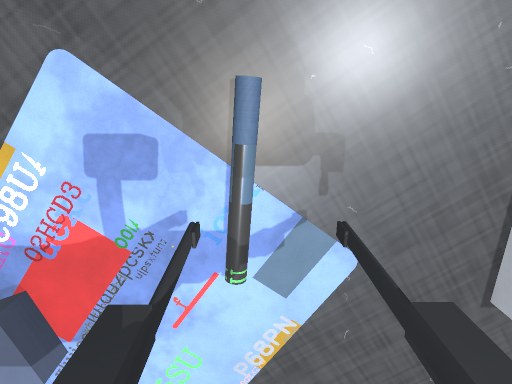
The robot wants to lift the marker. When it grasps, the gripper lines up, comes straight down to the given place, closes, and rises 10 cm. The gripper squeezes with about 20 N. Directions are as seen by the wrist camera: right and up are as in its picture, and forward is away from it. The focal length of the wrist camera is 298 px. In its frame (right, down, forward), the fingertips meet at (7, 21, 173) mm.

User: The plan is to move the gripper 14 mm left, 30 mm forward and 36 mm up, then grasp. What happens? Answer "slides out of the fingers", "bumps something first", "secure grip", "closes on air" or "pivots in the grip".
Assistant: secure grip

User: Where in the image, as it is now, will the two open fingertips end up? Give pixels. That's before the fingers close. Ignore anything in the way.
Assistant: (187, 170) and (303, 170)

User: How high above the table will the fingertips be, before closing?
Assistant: 3 mm

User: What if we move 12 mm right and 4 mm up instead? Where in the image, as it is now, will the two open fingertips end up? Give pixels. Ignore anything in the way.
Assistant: (220, 222) and (356, 221)

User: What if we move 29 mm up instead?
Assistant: (200, 179) and (336, 179)

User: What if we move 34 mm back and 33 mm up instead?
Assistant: (186, 165) and (355, 165)

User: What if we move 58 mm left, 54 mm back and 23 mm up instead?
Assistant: (28, 188) and (227, 188)

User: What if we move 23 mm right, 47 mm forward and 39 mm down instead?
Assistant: (243, 273) and (350, 272)
